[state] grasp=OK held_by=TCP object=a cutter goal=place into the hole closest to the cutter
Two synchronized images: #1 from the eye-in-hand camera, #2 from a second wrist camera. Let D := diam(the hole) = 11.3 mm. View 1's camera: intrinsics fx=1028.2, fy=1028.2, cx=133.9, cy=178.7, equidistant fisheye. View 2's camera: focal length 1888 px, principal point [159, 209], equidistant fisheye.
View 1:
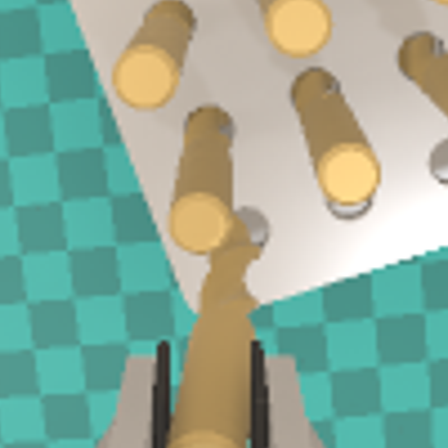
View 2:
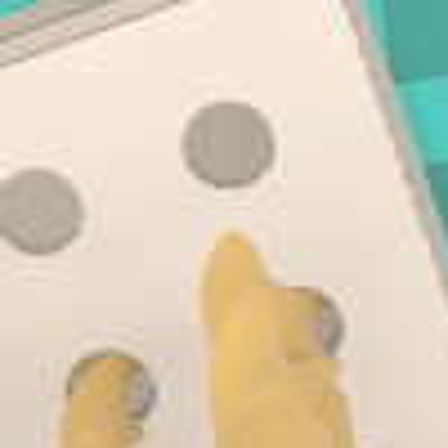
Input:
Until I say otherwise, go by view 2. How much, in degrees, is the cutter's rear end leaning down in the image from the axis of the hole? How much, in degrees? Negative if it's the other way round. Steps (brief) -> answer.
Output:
Leading end at [244, 271]
30 mm back along its center line: [259, 365]
If it were straight, that would be at [244, 364]
The difference has a component of 0.7 px down in the image
At about 9.47 px/mm, that's 0.7 / 9.47 = 0.1 mm
Its rear end leans asin(0.1 / 30) = 0° that way
Final answer: 0
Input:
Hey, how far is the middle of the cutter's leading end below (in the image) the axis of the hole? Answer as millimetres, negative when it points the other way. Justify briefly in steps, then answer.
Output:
Leading end at [244, 271], hole at [228, 146]
Gap along the axis ≈ 26.5 mm
Pushed straight in, it lands at [244, 207]
Its miss has a component of 60.7 px down in the image
Scale that way ≈ 7.62 px/mm
Offset = 60.7 / 7.62 = 8.0 mm
Final answer: 8.0
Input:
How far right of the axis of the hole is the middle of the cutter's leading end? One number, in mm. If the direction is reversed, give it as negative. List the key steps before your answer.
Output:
Leading end at [244, 271], hole at [228, 146]
Gap along the axis ≈ 26.5 mm
Pushed straight in, it lands at [244, 207]
Its miss has a component of 16.6 px right
Scale that way ≈ 7.89 px/mm
Offset = 16.6 / 7.89 = 2.1 mm
Final answer: 2.1
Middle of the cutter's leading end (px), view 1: [238, 235]
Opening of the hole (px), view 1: [245, 231]
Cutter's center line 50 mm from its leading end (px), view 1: [224, 332]
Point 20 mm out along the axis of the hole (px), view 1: [246, 260]
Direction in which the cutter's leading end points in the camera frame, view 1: [0.14, -0.27, 0.95]
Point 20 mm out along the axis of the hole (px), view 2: [227, 188]
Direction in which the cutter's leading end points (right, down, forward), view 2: [-0.01, -0.28, 0.96]
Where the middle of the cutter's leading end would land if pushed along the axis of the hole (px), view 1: [237, 199]
